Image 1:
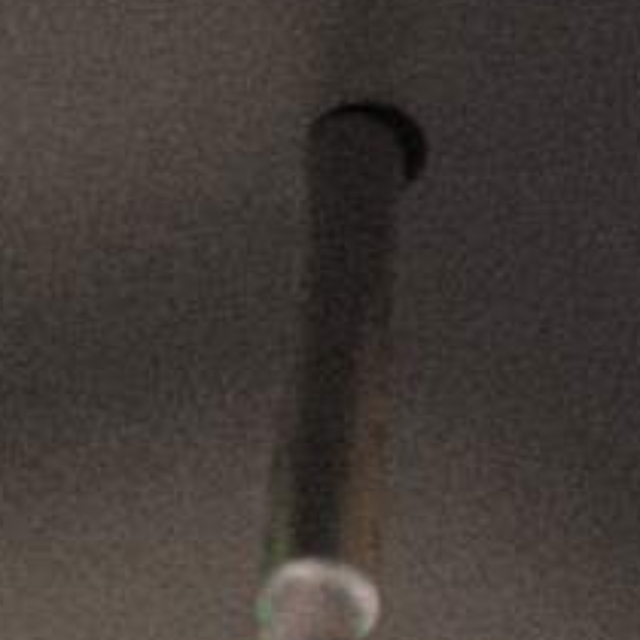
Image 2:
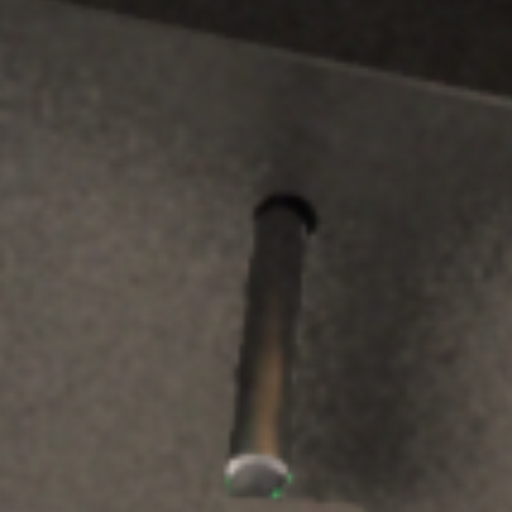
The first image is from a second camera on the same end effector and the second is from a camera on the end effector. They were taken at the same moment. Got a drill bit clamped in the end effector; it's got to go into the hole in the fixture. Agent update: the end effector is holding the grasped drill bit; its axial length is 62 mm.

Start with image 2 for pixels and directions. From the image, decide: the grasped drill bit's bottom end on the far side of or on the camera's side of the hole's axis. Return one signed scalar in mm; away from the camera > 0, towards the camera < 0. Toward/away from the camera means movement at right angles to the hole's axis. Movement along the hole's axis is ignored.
0.5
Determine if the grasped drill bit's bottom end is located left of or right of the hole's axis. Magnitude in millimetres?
left, 0.4 mm
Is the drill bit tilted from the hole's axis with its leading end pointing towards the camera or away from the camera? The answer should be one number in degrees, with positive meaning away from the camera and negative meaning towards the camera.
0
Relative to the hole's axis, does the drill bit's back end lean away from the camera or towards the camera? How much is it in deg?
0 deg
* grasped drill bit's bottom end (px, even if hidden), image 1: (352, 148)
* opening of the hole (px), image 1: (366, 150)
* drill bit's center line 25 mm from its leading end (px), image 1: (321, 560)
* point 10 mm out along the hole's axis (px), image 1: (358, 299)
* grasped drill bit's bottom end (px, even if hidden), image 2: (279, 225)
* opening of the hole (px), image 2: (284, 220)
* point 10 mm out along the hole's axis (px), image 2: (278, 299)
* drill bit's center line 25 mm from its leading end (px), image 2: (259, 450)
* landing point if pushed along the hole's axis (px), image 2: (279, 224)
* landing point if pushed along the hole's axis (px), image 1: (352, 146)
